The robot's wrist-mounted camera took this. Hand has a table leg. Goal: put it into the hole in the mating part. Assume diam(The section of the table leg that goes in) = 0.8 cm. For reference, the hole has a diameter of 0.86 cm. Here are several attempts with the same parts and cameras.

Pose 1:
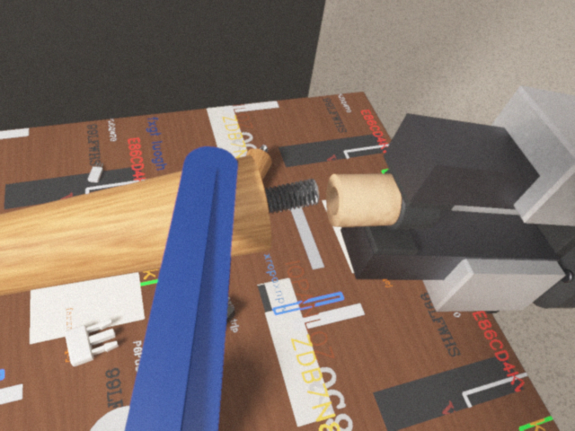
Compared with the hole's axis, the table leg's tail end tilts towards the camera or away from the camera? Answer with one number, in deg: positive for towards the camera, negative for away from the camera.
-1.2
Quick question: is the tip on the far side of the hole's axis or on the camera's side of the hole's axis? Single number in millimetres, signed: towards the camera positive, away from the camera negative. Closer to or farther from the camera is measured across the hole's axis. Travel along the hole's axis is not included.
4
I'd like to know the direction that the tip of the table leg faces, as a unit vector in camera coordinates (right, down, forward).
[0.96, -0.20, 0.21]
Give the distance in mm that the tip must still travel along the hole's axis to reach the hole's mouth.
7 mm

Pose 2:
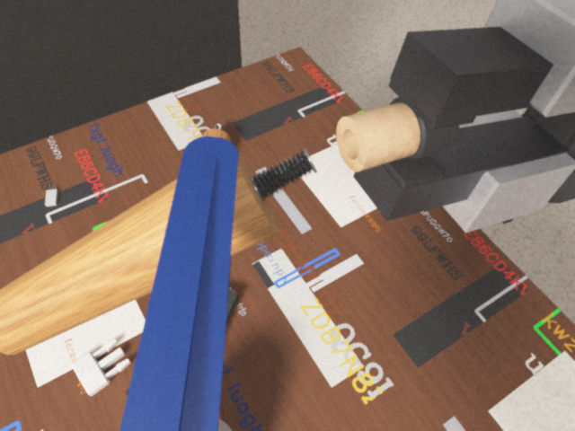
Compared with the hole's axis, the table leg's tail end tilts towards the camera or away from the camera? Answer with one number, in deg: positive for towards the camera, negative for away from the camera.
-21.4
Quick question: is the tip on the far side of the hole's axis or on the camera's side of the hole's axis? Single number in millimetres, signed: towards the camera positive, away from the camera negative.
1
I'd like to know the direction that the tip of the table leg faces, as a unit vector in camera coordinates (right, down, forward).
[0.88, -0.47, -0.06]
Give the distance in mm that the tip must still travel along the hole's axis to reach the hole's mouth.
13 mm

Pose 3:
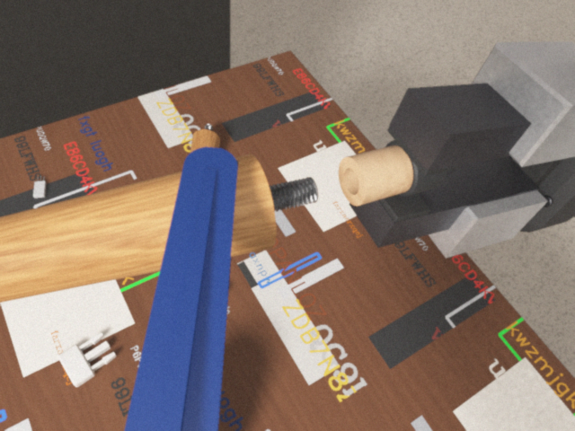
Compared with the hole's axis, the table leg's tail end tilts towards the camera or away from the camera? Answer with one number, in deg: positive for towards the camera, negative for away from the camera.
-3.5
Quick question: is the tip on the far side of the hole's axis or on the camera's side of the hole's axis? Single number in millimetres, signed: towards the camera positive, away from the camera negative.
5
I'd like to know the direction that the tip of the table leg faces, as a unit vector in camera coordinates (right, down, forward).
[0.93, -0.22, 0.31]
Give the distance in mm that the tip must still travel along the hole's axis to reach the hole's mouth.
16 mm

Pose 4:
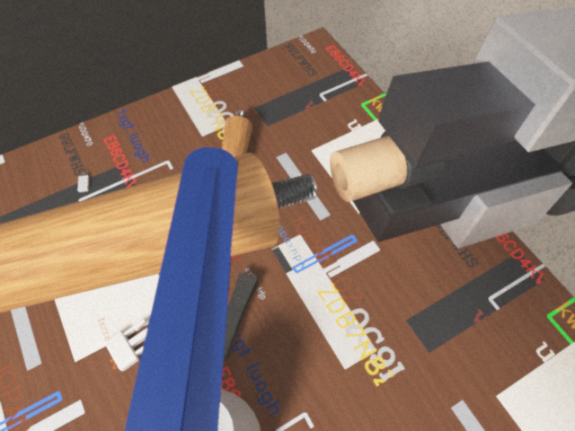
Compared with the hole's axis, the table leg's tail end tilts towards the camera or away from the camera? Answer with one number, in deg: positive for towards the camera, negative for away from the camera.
7.3
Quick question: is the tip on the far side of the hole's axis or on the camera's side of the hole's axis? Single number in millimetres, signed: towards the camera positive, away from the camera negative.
0
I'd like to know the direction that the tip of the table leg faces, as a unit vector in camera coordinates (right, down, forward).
[0.90, -0.25, 0.36]
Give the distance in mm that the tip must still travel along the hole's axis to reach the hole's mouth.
10 mm

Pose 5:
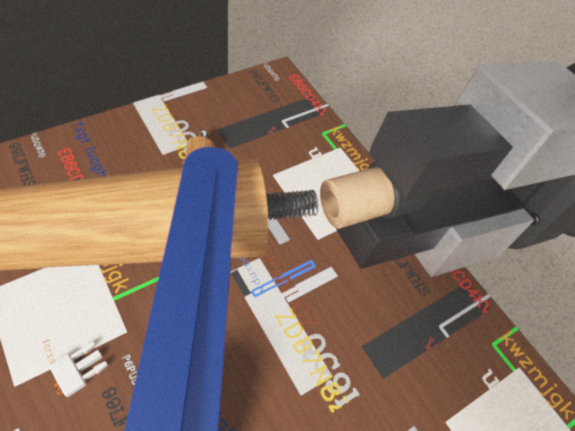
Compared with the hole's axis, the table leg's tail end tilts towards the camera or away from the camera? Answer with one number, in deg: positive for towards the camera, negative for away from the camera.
-6.9
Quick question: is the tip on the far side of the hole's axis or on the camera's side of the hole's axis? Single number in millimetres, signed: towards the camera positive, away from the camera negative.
8
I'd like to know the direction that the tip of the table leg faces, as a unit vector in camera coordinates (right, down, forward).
[0.97, -0.08, 0.24]
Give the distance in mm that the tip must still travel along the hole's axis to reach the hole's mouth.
9 mm
